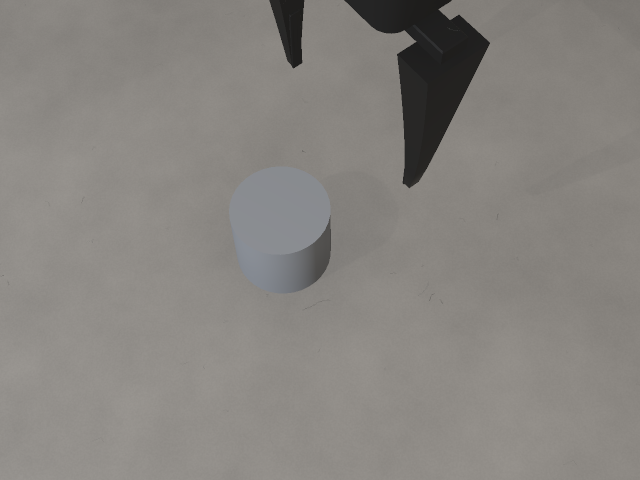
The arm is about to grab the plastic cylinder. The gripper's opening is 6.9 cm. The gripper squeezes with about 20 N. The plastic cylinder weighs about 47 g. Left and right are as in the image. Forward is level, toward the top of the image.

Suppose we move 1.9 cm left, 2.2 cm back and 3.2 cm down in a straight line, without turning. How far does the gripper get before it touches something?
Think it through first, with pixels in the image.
Path of the gripper's tip: [350, 121] to [303, 209]
Height above the table: 7.0 cm to 3.8 cm
Nothing is in the way.
Answer: All the way
